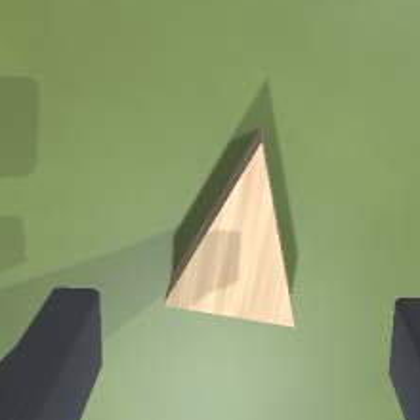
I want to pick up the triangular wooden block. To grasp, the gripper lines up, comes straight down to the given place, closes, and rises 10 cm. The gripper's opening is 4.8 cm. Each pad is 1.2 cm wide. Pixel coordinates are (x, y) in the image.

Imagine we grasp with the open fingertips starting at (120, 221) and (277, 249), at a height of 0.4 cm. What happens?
A finger hits the triangular wooden block on the way in.
